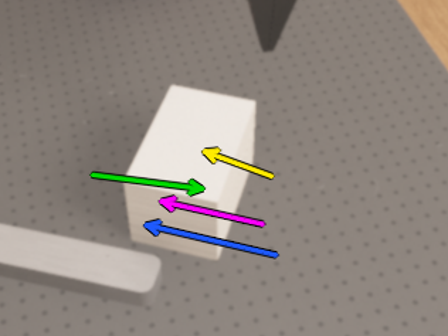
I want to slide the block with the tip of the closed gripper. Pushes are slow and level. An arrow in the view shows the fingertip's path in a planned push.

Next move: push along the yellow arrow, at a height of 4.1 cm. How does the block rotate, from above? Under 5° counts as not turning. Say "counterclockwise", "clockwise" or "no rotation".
no rotation
